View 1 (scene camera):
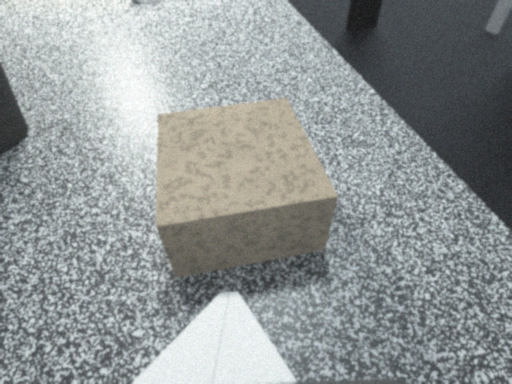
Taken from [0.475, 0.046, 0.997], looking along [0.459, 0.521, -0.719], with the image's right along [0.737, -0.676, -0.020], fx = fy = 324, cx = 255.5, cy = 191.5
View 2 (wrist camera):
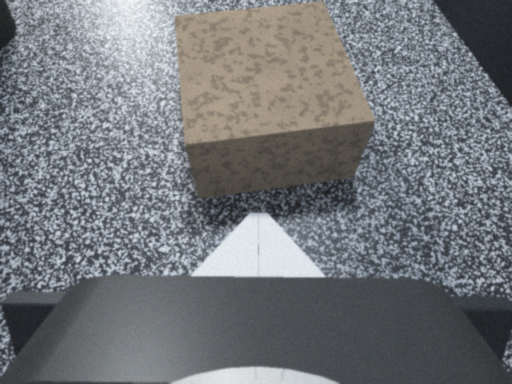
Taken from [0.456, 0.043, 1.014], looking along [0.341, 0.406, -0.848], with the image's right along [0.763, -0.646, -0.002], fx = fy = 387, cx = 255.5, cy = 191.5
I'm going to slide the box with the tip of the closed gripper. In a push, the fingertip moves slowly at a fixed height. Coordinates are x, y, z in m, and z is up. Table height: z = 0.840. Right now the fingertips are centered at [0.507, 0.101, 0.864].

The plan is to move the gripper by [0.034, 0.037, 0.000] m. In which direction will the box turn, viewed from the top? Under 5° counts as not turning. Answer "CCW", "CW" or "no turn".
no turn

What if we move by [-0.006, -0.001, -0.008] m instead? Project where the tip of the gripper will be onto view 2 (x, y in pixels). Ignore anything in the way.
[249, 240]
